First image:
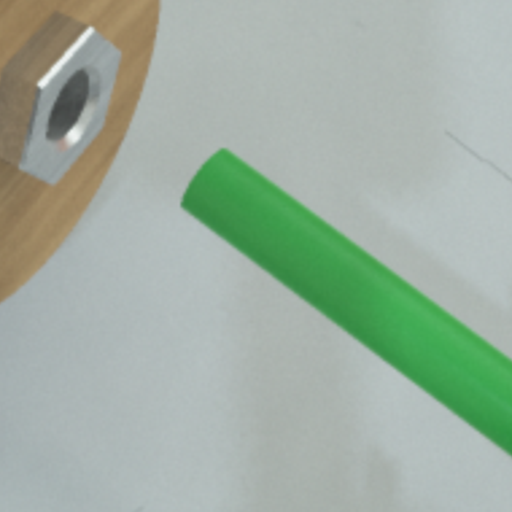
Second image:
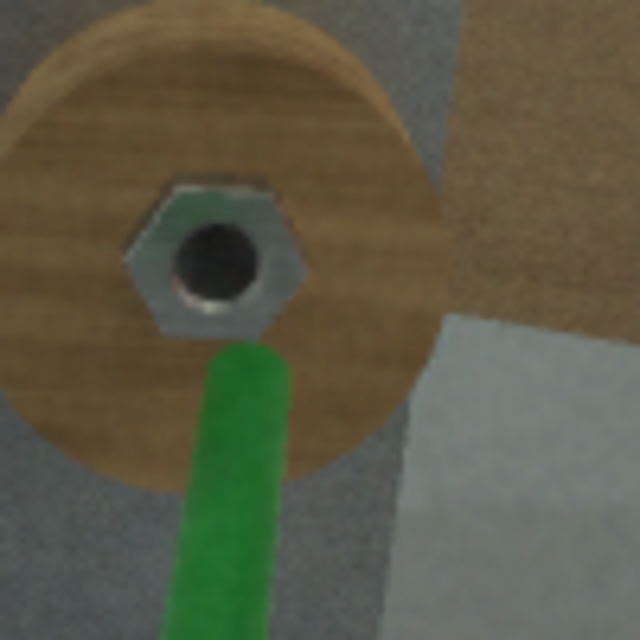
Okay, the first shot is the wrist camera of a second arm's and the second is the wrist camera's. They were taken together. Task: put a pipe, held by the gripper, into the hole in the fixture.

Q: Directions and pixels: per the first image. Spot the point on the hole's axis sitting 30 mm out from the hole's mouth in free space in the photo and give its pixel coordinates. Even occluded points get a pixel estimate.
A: [308, 220]
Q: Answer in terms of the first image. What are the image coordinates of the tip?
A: [204, 178]
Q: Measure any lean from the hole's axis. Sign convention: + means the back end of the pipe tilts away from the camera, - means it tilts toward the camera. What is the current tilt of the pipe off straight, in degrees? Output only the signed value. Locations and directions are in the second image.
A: +6
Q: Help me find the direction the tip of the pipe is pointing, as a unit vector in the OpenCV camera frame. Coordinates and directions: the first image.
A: [-0.79, -0.59, 0.16]
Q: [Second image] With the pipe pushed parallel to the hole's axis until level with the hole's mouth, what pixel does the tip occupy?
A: [238, 316]
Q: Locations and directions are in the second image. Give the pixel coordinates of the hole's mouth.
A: [218, 267]
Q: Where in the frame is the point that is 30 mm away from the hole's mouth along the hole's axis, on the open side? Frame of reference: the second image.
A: [236, 390]
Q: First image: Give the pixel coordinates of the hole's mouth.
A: [74, 109]
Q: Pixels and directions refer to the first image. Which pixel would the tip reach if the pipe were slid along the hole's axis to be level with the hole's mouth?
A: [91, 124]
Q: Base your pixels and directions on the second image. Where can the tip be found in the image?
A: [249, 378]
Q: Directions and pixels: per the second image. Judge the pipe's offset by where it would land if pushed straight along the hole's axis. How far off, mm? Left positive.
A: -1.4 mm
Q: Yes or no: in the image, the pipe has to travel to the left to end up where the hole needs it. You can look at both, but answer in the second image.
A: Yes
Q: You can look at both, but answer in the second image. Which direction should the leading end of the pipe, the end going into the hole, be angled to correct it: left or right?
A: left
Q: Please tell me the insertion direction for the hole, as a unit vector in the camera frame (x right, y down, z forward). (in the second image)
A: [0.02, -0.35, 0.94]
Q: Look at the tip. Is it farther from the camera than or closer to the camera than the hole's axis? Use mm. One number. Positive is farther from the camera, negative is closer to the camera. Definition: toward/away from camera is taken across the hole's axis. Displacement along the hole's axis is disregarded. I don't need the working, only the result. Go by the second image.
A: 6.0
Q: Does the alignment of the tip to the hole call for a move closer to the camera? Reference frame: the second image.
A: Yes
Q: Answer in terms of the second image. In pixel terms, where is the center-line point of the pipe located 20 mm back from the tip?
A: [232, 500]
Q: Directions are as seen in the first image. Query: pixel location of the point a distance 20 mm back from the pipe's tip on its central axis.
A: [345, 283]
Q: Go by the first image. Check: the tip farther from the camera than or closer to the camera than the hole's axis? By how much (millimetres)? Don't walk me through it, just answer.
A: 6.1 mm farther
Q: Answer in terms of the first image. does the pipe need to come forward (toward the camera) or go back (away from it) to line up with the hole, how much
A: forward, 6.1 mm
